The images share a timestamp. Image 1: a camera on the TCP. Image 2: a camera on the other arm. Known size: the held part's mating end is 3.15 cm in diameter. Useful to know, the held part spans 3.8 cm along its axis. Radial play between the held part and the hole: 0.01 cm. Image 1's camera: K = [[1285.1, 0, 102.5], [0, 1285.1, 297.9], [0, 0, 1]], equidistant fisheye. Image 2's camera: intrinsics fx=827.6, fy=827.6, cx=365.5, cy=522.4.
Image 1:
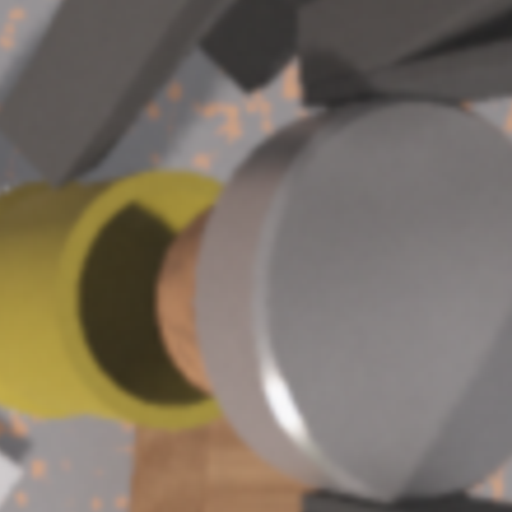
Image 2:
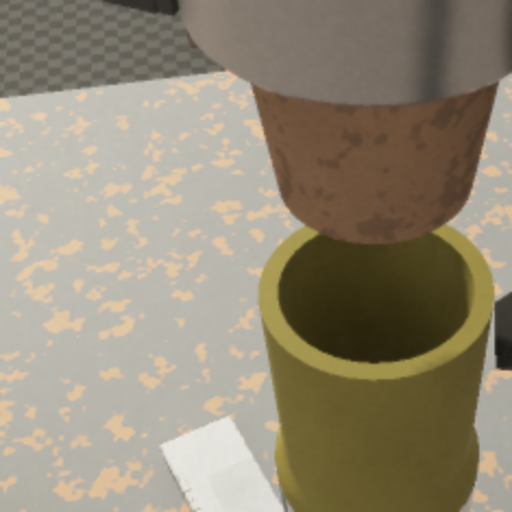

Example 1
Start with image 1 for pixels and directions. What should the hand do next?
It's lined up and straight, so push it straight in.
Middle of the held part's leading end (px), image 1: (250, 299)
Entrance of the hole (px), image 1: (176, 299)
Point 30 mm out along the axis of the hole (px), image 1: (288, 299)
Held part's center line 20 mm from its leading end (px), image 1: (337, 299)
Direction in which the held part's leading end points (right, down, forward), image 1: [-0.41, 0.00, 0.91]
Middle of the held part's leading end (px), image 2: (375, 175)
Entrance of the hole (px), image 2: (376, 287)
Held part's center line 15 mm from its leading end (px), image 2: (374, 71)
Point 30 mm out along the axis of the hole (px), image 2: (375, 114)
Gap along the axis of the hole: 20.8 mm
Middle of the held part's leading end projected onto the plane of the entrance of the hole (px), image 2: (375, 287)
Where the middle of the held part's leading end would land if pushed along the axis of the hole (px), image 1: (176, 299)
